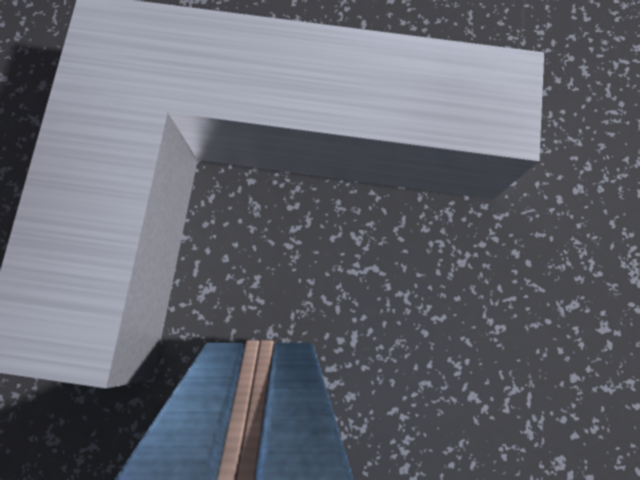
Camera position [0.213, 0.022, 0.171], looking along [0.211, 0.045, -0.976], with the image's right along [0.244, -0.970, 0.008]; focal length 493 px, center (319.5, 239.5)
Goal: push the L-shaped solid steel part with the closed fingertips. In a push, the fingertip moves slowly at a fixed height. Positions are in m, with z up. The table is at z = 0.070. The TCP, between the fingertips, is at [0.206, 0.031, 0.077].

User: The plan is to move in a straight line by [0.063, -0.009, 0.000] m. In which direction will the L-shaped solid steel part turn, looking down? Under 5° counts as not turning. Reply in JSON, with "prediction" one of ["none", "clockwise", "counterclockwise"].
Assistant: {"prediction": "counterclockwise"}

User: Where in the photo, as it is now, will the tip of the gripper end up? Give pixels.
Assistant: [381, 85]

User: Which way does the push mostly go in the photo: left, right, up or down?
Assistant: up

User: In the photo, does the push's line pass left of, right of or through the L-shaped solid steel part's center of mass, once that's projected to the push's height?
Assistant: Right of it
